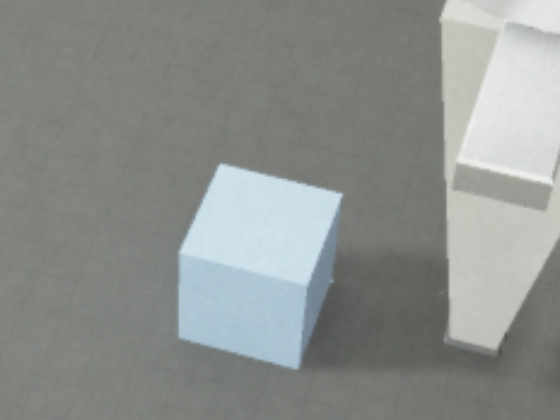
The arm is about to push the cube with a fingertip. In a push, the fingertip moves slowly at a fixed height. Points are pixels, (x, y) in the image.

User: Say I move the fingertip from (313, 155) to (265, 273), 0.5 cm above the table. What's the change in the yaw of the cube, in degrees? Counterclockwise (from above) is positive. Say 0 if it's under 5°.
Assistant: 0

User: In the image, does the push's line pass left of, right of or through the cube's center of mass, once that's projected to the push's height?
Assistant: Through it

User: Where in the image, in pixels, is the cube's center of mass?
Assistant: (259, 267)

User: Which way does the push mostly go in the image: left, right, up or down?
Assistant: down
